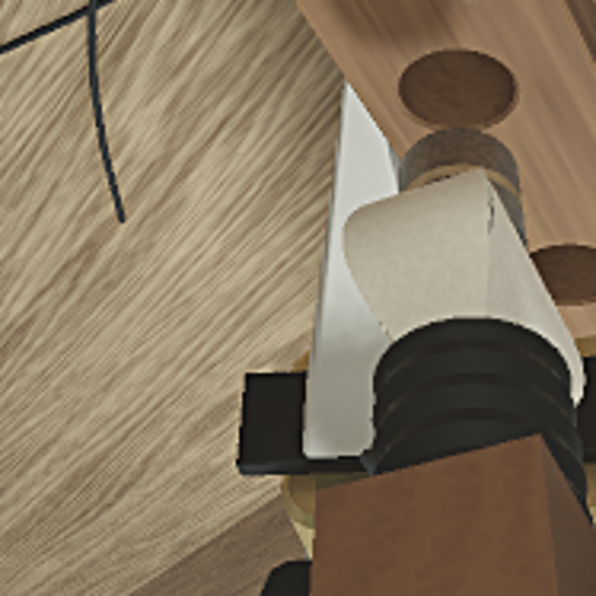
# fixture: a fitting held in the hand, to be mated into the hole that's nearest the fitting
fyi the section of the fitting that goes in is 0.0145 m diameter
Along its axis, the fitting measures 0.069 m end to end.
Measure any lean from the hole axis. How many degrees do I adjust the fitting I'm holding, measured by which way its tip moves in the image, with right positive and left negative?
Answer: 2°
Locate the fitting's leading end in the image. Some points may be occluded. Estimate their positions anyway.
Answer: [457, 172]
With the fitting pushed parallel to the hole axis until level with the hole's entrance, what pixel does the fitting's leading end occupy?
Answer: [456, 92]
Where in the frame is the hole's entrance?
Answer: [456, 92]
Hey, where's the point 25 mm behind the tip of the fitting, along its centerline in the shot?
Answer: [468, 331]
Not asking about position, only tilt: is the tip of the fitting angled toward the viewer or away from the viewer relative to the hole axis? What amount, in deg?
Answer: 11° away
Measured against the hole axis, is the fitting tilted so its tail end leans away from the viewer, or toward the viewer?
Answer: Toward
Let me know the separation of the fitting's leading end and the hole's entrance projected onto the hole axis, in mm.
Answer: 12.9
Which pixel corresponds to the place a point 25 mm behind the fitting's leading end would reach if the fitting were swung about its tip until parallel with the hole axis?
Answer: [461, 358]
